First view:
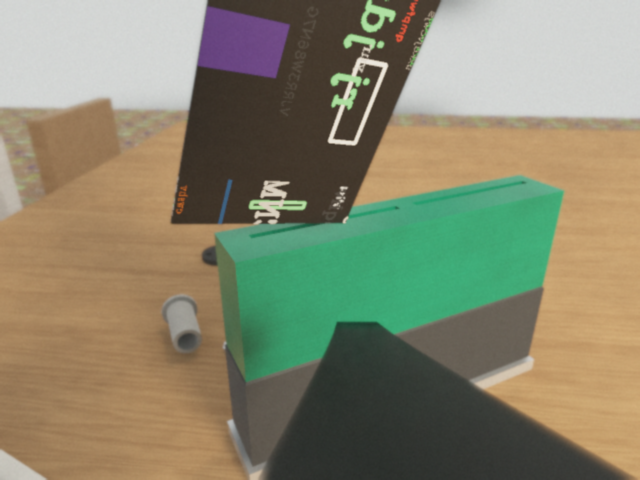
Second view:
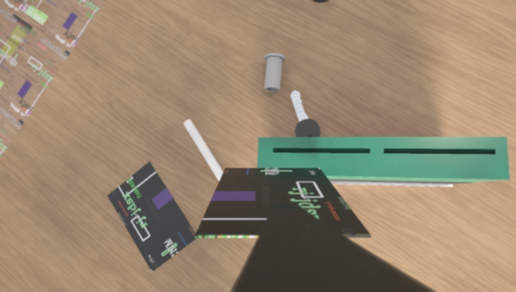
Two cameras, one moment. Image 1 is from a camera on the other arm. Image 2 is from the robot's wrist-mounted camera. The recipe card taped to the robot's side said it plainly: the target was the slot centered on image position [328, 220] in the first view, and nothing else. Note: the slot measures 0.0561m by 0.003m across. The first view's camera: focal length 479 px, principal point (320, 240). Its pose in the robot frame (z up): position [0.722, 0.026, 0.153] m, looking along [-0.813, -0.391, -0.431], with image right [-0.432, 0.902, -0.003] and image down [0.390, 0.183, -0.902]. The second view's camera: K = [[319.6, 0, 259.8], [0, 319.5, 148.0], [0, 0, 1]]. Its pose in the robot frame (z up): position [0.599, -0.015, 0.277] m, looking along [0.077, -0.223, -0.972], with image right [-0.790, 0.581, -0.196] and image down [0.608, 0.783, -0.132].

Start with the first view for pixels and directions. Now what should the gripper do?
Swing the held card's top 18 degrees left and 12 degrees away from the camera, pivoting on its tip. Shift the held card 19.6 mm right and 21.3 mm away from the camera. Then slide it straight in.

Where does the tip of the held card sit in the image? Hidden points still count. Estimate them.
(265, 223)

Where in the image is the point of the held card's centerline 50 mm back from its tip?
(319, 52)

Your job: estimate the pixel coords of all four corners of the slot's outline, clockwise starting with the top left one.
(248, 234), (395, 205), (400, 208), (251, 238)

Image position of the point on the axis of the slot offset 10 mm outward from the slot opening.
(329, 193)

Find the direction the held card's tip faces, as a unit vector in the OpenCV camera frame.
[-0.31, 0.76, 0.57]

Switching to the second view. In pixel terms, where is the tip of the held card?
(272, 168)

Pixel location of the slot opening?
(320, 150)

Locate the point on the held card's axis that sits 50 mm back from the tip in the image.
(277, 197)

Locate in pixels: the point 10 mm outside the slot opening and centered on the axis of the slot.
(319, 148)

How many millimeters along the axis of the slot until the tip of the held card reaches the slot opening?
8.9 mm

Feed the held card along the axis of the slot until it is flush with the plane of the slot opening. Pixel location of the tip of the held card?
(274, 169)

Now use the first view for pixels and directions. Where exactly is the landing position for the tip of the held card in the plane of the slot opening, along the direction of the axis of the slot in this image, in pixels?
(267, 250)

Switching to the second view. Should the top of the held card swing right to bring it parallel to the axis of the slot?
no

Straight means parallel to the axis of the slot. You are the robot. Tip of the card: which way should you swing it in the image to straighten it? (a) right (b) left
a

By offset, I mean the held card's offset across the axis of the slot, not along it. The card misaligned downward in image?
Yes

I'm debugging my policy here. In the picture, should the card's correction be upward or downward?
Upward
